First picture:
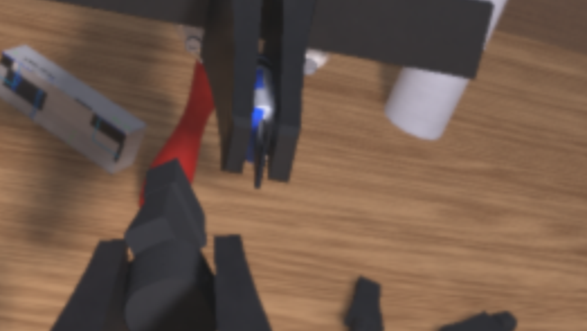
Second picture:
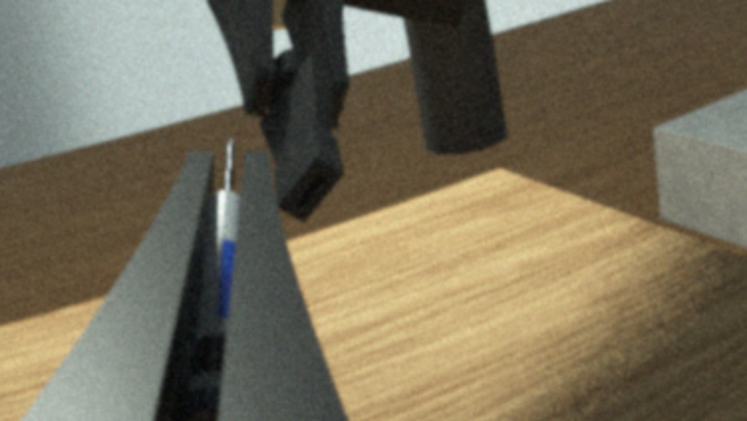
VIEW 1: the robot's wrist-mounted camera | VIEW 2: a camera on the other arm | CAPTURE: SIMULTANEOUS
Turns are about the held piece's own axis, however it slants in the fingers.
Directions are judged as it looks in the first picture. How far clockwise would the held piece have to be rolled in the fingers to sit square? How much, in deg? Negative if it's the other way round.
+22
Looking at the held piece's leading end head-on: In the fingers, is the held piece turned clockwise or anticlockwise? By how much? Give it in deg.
clockwise, 22 degrees
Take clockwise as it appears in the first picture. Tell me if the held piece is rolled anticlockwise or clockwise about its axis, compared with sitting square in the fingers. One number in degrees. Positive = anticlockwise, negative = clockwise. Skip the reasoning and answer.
+22
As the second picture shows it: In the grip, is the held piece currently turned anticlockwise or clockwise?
clockwise
